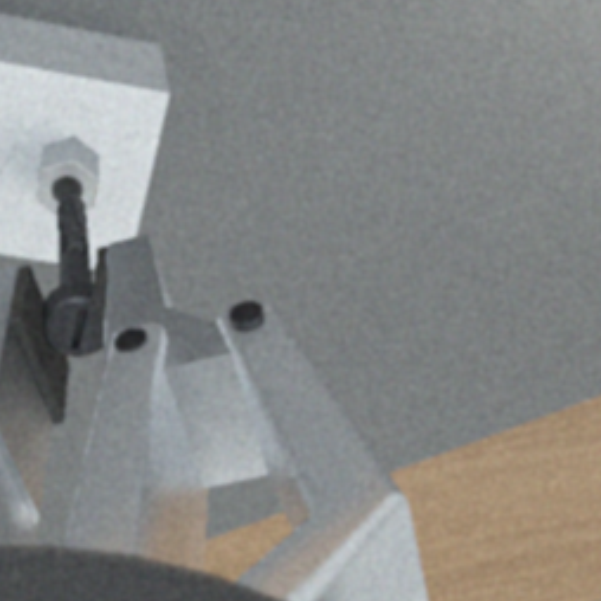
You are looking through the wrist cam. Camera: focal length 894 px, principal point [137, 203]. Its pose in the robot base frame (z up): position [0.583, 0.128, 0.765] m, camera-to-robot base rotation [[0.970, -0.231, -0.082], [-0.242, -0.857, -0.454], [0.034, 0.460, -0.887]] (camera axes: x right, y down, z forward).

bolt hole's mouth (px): [67, 190]
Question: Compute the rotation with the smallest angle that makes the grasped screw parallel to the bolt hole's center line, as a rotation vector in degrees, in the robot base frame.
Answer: [0, -3, 0]
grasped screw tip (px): [71, 207]
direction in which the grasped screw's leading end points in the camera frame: [-0.09, -0.44, 0.89]
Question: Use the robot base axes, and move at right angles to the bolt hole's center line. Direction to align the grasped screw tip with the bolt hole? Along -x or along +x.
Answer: -x
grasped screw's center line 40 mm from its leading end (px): [78, 318]
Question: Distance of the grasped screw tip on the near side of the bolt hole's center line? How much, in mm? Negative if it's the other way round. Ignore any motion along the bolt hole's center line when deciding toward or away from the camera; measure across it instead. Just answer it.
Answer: 1
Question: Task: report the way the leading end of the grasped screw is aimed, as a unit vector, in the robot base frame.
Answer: [-0.06, 0.00, -1.00]
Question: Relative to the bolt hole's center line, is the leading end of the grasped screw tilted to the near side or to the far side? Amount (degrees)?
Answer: far side, 1.3 degrees
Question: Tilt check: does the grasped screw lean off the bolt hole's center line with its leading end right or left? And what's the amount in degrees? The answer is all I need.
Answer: left, 3.2 degrees
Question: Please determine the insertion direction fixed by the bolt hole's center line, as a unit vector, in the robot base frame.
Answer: [0.00, 0.00, -1.00]
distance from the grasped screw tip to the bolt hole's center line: 1 mm
